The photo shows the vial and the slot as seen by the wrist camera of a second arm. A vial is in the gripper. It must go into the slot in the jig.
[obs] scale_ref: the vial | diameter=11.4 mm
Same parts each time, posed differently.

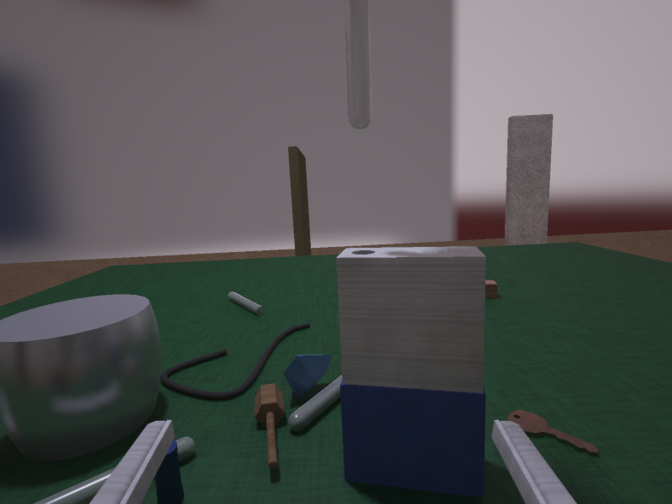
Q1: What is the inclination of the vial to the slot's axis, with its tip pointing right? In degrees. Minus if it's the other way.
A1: 0
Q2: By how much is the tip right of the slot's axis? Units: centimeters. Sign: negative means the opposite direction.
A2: 0.06
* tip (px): [360, 129]
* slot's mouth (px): [363, 252]

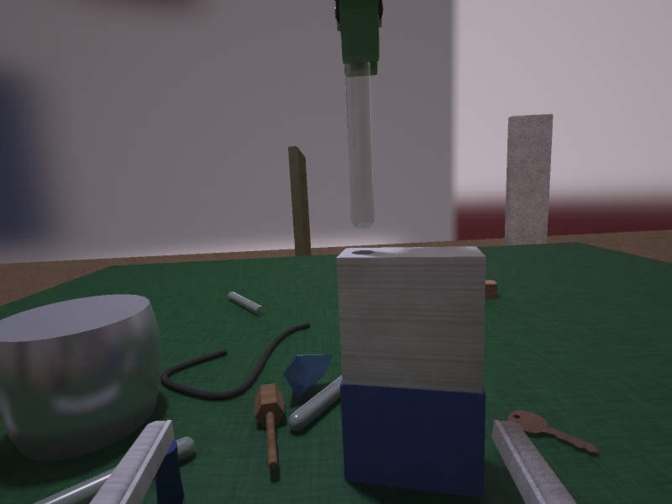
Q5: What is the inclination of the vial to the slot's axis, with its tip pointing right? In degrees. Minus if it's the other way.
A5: 0
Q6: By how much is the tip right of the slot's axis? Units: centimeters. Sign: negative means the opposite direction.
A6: 0.01
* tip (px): [362, 228]
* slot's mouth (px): [363, 252]

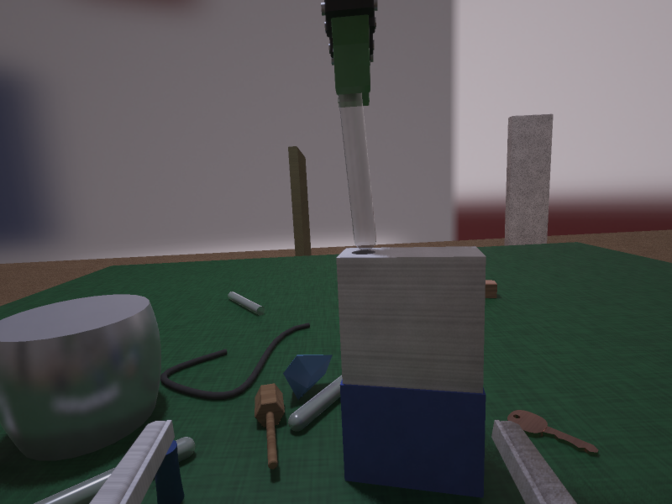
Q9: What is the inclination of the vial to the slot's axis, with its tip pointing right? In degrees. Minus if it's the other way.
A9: 4
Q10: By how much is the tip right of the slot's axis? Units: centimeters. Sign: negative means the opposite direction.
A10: 0.15
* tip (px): [366, 250]
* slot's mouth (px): [363, 252]
